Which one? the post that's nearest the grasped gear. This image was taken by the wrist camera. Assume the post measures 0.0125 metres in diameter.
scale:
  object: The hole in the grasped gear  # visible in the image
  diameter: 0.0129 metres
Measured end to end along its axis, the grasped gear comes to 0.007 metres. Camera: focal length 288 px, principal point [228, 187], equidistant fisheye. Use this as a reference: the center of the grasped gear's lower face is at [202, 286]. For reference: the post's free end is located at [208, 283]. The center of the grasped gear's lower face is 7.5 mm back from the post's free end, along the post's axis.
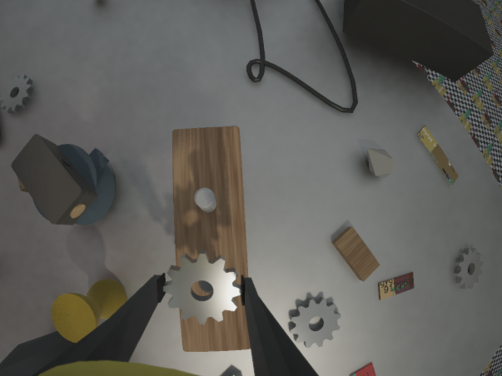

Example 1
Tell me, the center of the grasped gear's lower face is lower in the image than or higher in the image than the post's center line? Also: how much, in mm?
lower, 0.3 mm
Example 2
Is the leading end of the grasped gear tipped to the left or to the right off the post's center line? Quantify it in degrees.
left, 1°
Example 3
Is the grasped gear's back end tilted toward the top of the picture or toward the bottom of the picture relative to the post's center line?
down
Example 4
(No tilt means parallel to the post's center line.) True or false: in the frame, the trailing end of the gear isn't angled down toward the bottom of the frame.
False
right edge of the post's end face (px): [217, 283]
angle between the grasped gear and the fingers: 3°
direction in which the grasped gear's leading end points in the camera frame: [-0.03, -0.05, 1.00]
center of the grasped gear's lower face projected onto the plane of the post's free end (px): [203, 283]
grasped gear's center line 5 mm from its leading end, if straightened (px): [202, 287]
